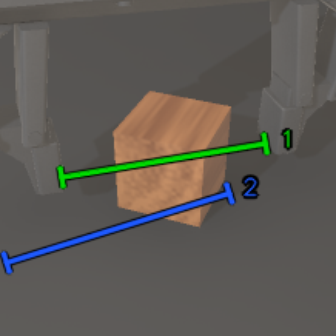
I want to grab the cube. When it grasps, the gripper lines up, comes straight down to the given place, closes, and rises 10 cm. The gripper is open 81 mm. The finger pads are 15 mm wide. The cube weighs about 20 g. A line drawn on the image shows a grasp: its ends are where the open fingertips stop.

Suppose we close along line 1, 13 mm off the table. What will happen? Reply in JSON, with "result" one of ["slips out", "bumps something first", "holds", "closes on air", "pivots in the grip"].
{"result": "holds"}
